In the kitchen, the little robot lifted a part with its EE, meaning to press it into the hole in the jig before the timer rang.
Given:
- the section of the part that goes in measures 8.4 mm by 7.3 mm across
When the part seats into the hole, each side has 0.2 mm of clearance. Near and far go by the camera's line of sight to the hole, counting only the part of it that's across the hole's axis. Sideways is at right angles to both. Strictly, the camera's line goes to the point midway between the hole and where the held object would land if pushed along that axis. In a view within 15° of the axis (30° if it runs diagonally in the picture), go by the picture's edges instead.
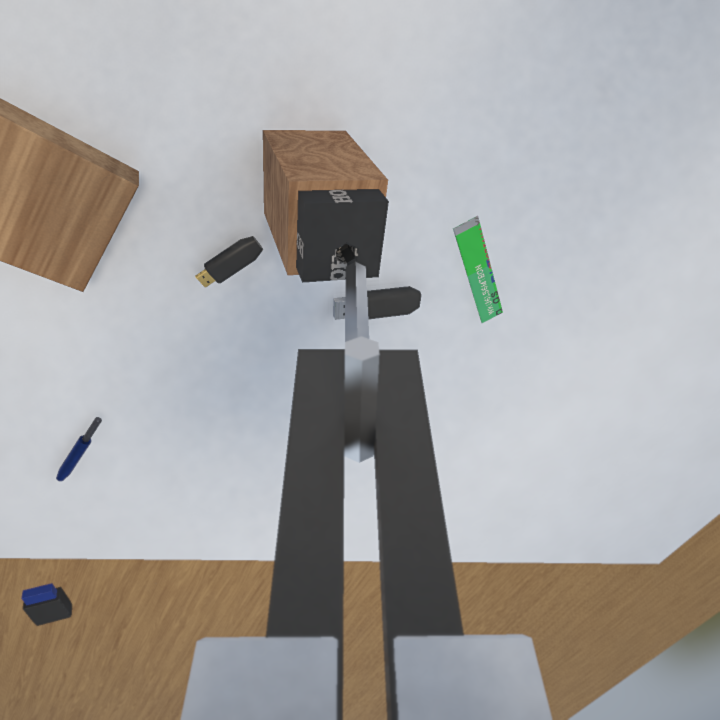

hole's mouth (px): [346, 255]
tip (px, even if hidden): [355, 271]
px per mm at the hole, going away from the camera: 2.2
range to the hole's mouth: 21.0 cm
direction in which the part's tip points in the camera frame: [-0.02, -0.64, 0.77]
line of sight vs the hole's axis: 33°
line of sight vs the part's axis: 30°
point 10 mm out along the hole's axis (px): [353, 268]
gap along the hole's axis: 12 mm
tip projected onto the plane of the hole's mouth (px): [346, 254]
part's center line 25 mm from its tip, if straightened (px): [376, 309]

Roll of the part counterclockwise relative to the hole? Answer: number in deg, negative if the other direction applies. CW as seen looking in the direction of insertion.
4

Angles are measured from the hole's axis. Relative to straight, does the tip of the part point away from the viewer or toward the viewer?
away

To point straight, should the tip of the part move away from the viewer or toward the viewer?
toward

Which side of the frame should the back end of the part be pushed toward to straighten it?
Right

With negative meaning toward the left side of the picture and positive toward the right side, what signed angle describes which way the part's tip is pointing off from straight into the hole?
+14°
